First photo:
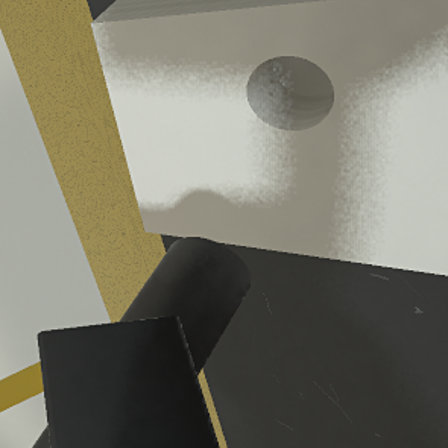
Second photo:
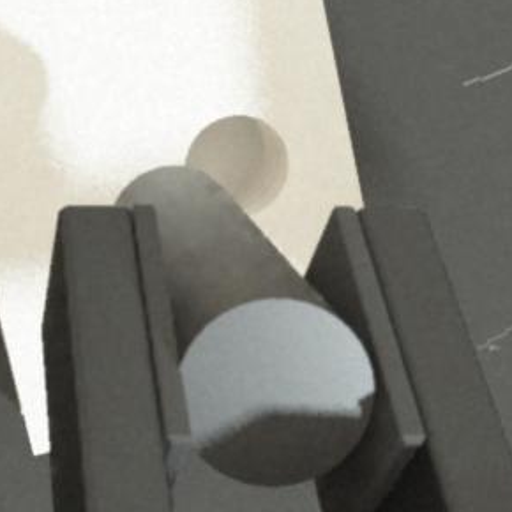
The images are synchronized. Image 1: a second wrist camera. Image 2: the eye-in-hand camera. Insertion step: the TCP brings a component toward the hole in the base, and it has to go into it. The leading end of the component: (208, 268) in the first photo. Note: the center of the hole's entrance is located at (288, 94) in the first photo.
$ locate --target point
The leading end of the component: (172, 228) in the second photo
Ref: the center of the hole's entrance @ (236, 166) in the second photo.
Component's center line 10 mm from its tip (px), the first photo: (185, 303)
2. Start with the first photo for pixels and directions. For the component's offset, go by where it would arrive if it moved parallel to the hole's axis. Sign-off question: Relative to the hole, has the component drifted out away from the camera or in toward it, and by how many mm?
Out away from the camera, 17.3 mm
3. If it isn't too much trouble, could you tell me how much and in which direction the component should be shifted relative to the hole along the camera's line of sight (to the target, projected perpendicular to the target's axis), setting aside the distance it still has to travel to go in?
17.3 mm toward the camera
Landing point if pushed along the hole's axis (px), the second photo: (124, 169)
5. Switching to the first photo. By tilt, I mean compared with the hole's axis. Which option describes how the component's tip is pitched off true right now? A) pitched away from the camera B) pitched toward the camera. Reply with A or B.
B
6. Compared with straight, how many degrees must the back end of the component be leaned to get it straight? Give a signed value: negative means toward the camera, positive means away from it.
-3.0°
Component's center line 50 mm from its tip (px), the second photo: (262, 374)
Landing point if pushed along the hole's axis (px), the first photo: (276, 166)
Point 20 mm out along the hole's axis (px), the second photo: (273, 195)
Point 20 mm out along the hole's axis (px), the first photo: (249, 148)
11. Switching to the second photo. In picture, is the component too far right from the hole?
No
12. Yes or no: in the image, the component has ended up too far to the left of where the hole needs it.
Yes
